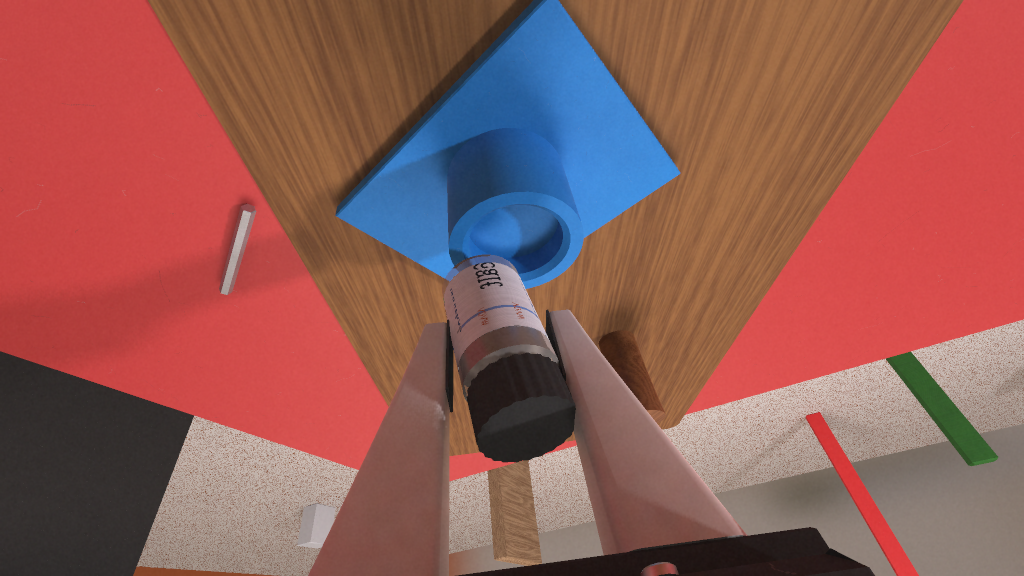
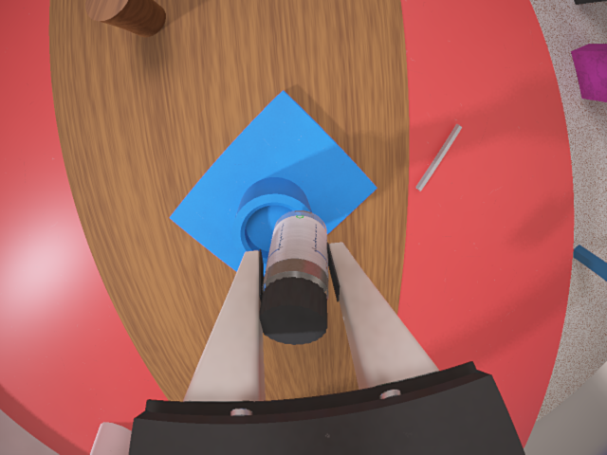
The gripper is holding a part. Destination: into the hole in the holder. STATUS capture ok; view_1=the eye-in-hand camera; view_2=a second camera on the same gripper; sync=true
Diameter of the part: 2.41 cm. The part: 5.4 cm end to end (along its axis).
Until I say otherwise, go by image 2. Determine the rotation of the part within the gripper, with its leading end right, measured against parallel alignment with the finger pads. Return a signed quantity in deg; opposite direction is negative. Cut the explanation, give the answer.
8
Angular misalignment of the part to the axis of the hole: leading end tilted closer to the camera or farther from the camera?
closer
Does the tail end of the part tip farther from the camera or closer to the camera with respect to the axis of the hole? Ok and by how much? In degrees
12° farther
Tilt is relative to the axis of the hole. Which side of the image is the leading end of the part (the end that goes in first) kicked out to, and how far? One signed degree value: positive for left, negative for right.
-9°
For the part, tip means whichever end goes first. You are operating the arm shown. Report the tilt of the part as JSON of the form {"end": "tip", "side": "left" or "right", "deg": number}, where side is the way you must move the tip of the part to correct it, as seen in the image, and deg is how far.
{"end": "tip", "side": "left", "deg": 9}
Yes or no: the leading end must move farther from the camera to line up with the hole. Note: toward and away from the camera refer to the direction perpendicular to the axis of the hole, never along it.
yes
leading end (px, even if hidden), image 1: (480, 284)
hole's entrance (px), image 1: (516, 247)
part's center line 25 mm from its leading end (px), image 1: (498, 339)
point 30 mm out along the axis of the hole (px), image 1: (530, 324)
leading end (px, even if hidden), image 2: (300, 230)
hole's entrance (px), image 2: (274, 235)
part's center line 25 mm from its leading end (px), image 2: (297, 267)
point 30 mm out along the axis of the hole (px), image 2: (275, 266)
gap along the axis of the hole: 9.1 mm
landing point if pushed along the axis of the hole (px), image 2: (299, 222)
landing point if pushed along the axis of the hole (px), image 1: (478, 262)
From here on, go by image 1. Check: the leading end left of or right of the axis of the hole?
left
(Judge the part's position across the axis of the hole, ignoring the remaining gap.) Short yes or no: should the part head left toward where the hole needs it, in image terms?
No
